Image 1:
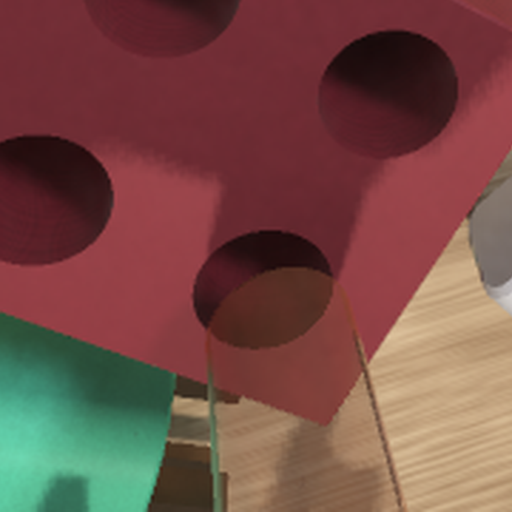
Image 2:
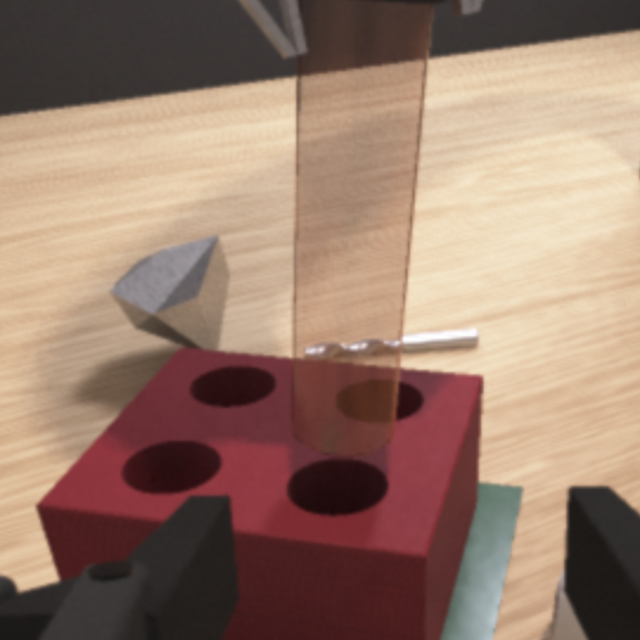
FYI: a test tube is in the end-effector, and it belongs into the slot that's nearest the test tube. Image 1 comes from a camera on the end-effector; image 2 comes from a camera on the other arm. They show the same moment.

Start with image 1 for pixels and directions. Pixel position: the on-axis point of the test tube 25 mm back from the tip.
(304, 471)
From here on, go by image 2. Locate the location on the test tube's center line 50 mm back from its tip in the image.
(355, 197)
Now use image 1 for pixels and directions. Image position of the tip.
(280, 327)
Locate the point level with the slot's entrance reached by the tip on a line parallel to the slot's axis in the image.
(278, 274)
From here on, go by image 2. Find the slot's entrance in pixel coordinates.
(337, 485)
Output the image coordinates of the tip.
(342, 433)
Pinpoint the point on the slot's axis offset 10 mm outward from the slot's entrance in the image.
(335, 447)
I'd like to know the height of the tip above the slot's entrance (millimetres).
12 mm
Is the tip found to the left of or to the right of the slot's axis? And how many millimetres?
Right, 2 mm
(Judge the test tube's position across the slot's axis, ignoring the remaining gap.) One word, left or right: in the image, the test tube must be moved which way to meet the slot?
left
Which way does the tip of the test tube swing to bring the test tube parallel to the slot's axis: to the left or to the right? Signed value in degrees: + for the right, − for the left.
6
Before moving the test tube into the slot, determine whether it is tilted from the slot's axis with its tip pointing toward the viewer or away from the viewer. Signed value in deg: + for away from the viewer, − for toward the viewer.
-2
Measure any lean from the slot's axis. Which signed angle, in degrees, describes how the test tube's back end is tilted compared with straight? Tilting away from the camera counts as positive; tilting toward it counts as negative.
+2°
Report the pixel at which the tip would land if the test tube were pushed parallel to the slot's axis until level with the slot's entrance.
(344, 477)
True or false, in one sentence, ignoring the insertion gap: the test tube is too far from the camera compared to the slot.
True, it is too far from the camera.
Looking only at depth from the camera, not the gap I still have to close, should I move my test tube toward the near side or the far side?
Toward the near side.
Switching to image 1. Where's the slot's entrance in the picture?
(263, 290)
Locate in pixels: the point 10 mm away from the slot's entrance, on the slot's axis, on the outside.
(263, 337)
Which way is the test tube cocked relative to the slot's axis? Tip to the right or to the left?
Left
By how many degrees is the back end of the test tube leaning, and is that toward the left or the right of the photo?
6°, toward the right.
